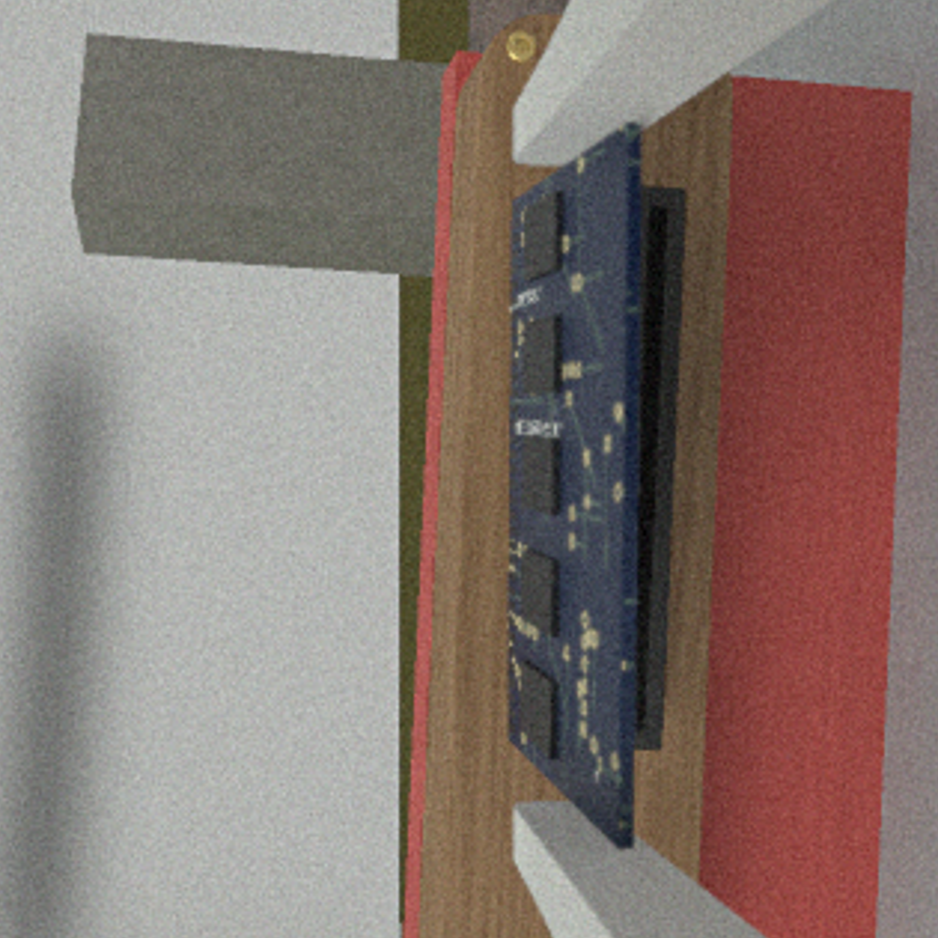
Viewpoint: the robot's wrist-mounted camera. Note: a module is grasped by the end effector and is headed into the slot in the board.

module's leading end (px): (514, 471)
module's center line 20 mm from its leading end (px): (560, 478)
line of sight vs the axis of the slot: 20°
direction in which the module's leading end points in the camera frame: [-0.14, -0.03, 0.99]
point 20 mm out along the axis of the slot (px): (704, 468)
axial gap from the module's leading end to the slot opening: 3.4 mm
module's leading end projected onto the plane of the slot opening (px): (508, 471)
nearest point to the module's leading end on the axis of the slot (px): (655, 468)

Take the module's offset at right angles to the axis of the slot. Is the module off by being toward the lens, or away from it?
Toward the lens, 19.4 mm.

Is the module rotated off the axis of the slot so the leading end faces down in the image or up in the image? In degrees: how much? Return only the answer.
2° up

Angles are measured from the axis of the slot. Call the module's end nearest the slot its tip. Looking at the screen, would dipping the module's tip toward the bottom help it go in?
Yes

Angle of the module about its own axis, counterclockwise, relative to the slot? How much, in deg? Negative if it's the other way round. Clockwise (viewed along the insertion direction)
+3

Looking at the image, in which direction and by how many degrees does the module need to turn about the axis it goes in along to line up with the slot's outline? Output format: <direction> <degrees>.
clockwise 3
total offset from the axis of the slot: 19.4 mm
